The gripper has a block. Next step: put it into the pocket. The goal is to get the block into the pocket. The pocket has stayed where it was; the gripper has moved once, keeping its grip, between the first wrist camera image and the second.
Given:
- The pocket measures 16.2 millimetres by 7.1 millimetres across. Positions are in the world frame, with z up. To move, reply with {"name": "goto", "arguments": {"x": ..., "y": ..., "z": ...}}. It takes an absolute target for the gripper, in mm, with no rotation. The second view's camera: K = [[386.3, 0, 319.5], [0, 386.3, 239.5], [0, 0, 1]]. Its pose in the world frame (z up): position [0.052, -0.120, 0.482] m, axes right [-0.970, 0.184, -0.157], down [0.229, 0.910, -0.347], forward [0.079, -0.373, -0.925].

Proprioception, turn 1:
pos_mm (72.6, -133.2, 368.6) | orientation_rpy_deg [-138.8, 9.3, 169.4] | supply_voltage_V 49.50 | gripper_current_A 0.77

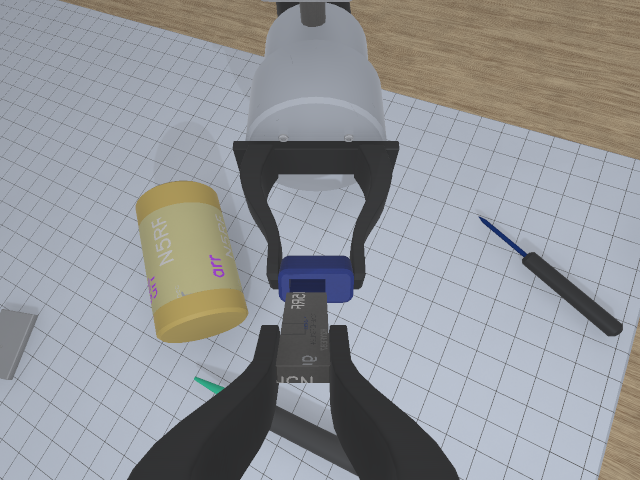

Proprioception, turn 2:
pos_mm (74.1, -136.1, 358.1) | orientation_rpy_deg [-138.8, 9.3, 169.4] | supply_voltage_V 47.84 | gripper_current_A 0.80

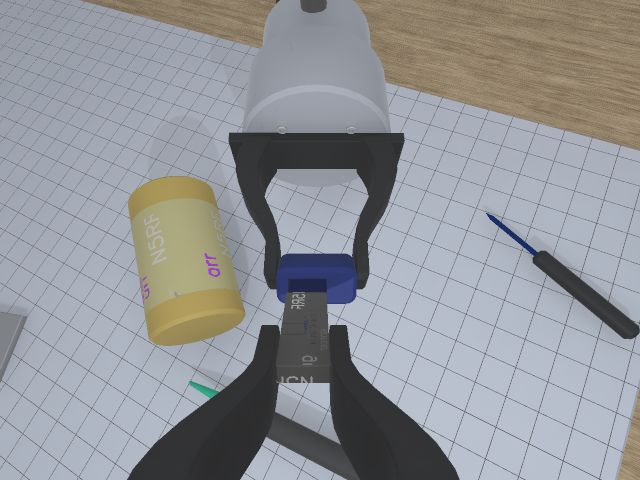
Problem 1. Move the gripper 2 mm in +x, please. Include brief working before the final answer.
Now at (74.1, -136.1, 358.1)
Move by (2.0, 0.0, 0.0)
x: 74.1 + 2.0 = 76.1
y: -136.1 + 0.0 = -136.1
z: 358.1 + 0.0 = 358.1
Answer: {"name": "goto", "arguments": {"x": 76.1, "y": -136.1, "z": 358.1}}
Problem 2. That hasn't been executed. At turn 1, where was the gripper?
(72.6, -133.2, 368.6)
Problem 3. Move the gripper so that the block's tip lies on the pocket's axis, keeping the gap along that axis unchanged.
{"name": "goto", "arguments": {"x": 74.1, "y": -135.9, "z": 357.9}}
